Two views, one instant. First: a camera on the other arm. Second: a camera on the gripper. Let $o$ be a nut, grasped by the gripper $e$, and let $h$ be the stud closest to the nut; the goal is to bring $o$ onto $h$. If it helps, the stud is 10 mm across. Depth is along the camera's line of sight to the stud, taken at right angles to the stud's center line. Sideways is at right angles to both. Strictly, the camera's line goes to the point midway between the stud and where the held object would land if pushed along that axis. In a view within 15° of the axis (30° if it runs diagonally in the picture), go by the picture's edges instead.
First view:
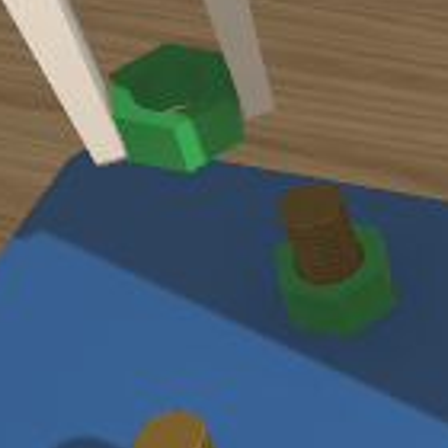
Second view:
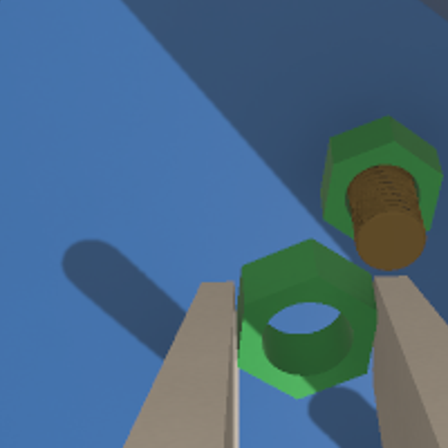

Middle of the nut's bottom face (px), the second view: (301, 299)
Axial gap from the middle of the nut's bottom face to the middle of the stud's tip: 17.4 mm
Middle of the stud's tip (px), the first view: (310, 202)
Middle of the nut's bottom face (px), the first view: (185, 130)
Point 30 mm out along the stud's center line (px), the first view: (256, 48)
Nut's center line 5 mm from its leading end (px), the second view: (304, 322)
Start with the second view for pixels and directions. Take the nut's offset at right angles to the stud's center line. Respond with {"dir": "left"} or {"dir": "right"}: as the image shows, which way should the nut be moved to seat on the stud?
{"dir": "right"}
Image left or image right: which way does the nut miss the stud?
Image left
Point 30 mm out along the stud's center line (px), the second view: (416, 378)
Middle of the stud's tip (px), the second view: (391, 242)
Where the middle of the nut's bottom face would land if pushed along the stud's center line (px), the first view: (219, 216)
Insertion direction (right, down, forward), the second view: [-0.01, -0.60, 0.80]
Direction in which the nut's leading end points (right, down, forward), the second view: [-0.05, -0.60, 0.80]
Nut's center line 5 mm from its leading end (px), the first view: (176, 103)
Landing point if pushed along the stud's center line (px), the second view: (295, 226)
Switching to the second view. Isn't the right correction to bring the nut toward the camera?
No
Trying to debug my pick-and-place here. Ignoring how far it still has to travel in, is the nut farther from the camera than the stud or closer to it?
Closer
